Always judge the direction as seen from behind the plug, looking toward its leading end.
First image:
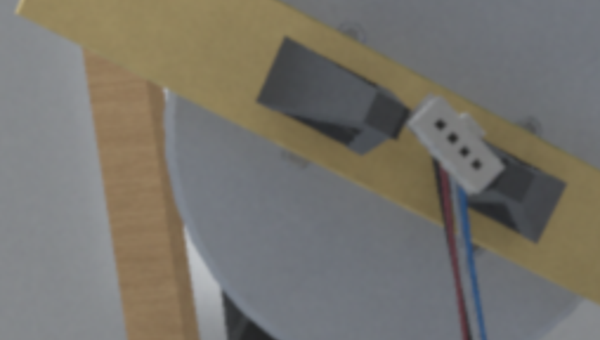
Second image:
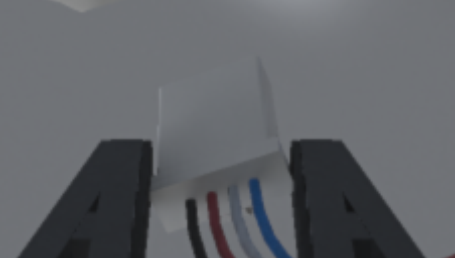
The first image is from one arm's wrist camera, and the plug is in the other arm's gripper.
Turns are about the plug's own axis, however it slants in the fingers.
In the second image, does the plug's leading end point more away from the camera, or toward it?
Away

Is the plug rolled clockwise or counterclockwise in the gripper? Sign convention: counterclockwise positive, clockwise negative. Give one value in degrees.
20.4

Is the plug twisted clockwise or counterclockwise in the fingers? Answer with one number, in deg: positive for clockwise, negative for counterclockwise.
-20.4
